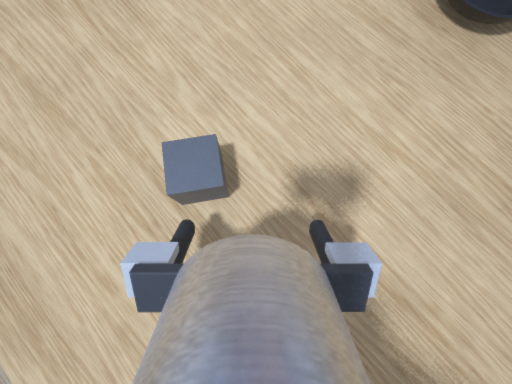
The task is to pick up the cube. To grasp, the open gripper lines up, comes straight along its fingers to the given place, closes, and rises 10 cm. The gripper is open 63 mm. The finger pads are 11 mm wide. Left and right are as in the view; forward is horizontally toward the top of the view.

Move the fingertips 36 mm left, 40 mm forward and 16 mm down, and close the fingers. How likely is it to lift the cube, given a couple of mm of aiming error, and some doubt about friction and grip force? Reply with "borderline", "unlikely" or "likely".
likely

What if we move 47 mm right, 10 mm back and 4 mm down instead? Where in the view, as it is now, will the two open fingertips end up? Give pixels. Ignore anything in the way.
(279, 245) and (390, 246)

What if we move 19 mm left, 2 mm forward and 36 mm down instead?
(179, 229) and (270, 229)
